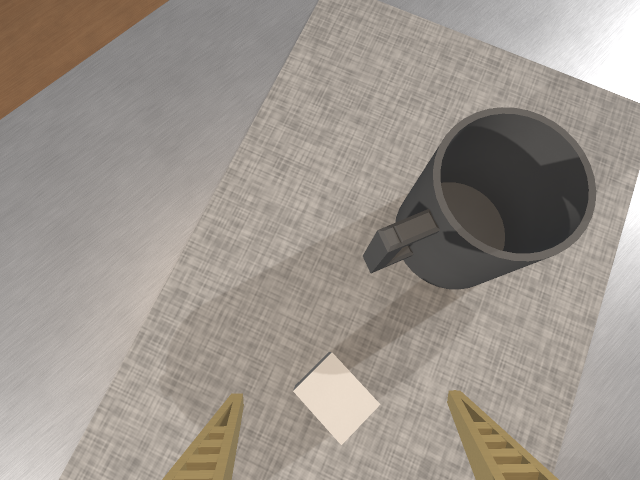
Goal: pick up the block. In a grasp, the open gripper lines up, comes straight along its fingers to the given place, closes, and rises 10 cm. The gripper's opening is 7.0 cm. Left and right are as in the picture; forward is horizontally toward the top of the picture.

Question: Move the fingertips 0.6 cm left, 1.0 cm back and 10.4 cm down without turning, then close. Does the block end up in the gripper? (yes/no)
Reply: yes
